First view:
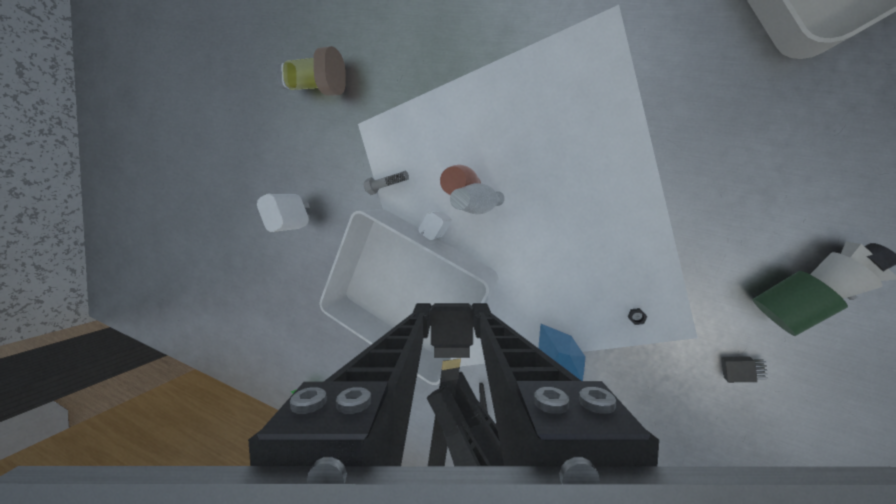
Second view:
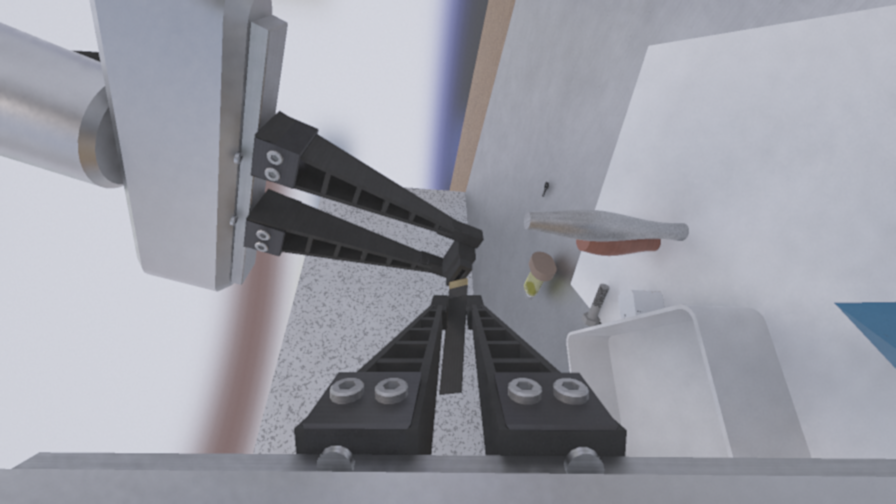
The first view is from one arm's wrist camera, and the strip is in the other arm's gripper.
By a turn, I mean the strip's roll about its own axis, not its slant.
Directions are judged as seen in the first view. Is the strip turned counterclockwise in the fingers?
no
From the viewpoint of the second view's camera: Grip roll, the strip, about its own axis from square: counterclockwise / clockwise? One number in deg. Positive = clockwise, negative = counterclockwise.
-27
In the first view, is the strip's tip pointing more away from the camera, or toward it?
toward
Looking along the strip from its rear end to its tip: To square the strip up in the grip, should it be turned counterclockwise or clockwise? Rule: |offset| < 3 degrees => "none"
clockwise
